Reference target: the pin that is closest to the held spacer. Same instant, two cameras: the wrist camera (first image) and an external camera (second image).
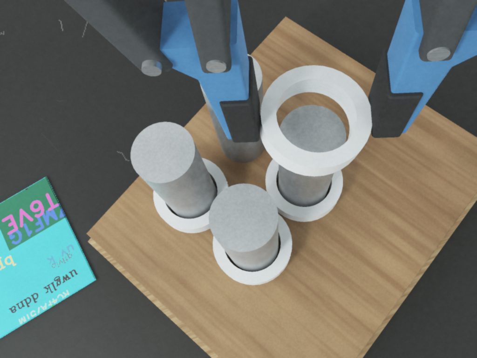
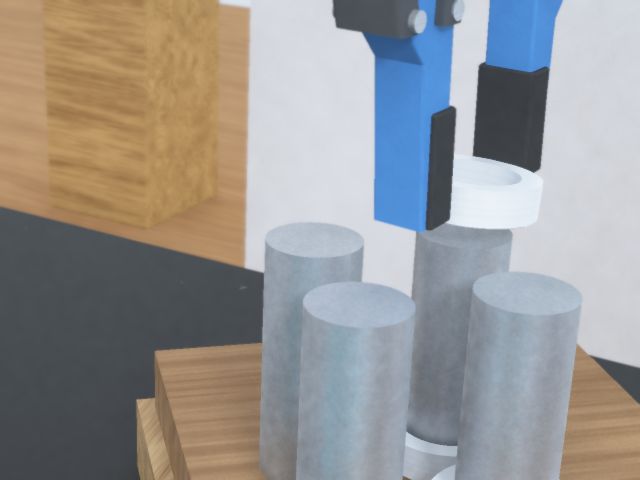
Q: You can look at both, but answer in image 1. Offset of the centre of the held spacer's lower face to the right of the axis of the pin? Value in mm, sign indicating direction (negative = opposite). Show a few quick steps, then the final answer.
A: Leading end at [311, 126], pin at [312, 135]
Gap along the axis ≈ 6.1 mm
Pushed straight on, it lands at [310, 133]
Its miss has a component of 2.0 px to the left
Scale that way ≈ 2.89 px/mm
Offset = 2.0 / 2.89 = 0.7 mm
Answer: -0.7
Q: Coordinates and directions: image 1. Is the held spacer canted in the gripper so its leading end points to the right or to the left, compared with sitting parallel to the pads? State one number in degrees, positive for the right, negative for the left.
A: -8
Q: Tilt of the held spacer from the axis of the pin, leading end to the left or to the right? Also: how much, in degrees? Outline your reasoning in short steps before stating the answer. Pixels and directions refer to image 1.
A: Leading end at [311, 126]
10 mm back along its center line: [317, 113]
If it were straight, that would be at [313, 113]
The difference has a component of 3.2 px to the right
At about 3.21 px/mm, that's 3.2 / 3.21 = 1.0 mm
Its top leans asin(1.0 / 10) = 6° that way, so its leading end points to the left
Answer: Left, 6°
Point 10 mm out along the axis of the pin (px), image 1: [314, 122]
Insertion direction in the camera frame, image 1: [0.09, 0.30, 0.95]
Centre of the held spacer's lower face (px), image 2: [463, 207]
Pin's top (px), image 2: [464, 231]
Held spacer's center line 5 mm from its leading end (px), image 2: [466, 187]
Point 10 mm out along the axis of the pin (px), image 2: [468, 192]
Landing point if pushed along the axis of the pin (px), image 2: [461, 231]
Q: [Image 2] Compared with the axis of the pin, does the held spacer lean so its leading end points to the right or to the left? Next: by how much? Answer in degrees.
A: Left, 3°
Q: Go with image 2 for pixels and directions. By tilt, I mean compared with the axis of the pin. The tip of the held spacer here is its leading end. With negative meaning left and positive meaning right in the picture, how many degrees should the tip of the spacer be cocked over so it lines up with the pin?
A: 3°
